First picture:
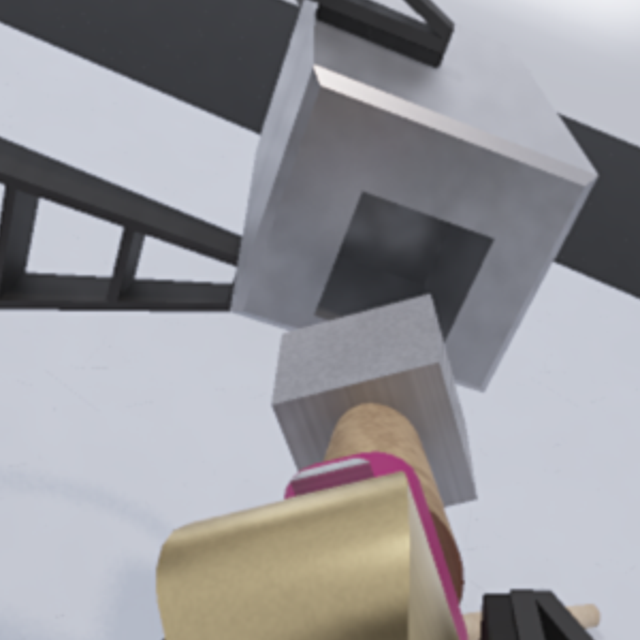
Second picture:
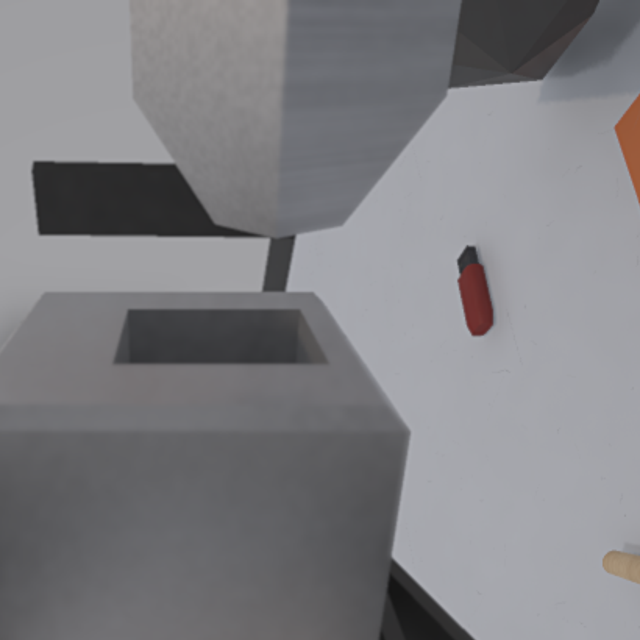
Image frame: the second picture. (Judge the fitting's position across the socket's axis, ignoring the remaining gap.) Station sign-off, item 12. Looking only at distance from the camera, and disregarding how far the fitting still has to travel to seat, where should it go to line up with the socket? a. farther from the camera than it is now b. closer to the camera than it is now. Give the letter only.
a

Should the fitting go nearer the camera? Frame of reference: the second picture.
No

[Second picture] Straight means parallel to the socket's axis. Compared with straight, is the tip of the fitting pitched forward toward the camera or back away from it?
The tip is pitched back away from the camera.

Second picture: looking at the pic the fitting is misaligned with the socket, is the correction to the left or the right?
to the left

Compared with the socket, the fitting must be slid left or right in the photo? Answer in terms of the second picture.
Left
